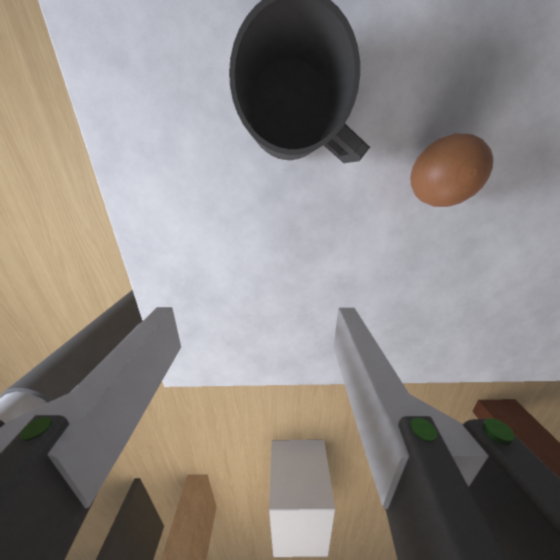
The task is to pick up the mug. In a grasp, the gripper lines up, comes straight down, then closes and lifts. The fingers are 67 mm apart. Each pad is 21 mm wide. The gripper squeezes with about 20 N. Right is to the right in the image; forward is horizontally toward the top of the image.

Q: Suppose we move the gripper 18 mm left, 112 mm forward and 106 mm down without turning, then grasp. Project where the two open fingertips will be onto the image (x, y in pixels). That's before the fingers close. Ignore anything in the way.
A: (183, 82) and (289, 82)

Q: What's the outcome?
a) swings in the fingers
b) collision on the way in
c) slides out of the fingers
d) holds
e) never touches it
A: e

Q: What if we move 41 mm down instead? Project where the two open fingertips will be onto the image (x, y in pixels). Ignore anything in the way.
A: (205, 285) and (320, 285)

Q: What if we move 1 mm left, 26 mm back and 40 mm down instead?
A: (209, 322) and (316, 323)

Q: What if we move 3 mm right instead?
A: (185, 328) and (343, 328)

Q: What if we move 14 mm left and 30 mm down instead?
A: (173, 295) and (297, 295)

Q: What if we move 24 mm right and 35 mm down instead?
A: (245, 290) and (365, 290)

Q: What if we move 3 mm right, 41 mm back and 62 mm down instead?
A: (225, 322) and (316, 322)

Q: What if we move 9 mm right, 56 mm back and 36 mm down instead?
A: (228, 364) and (328, 364)
